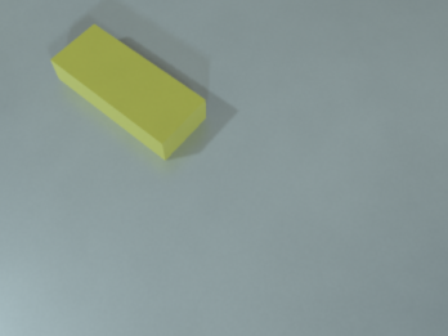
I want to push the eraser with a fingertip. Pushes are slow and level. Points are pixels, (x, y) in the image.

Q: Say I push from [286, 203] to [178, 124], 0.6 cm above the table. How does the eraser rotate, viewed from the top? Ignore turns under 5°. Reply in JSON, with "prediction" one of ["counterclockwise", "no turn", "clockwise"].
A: {"prediction": "no turn"}

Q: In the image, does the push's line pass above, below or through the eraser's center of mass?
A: Through it
